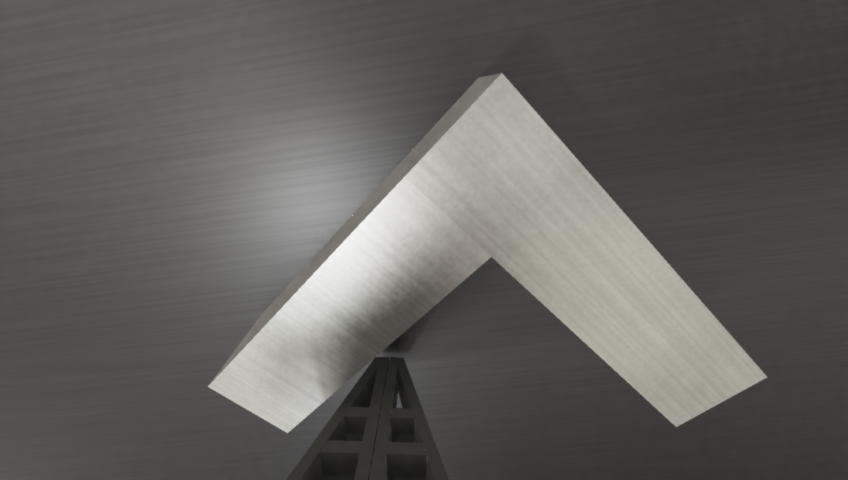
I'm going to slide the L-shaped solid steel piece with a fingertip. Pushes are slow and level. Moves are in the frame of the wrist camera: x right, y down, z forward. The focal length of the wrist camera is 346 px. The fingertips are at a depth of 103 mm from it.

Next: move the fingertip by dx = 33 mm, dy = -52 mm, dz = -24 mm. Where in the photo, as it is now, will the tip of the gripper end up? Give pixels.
(524, 178)

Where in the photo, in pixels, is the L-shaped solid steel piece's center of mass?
(476, 272)

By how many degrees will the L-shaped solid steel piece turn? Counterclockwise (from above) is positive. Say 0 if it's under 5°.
0
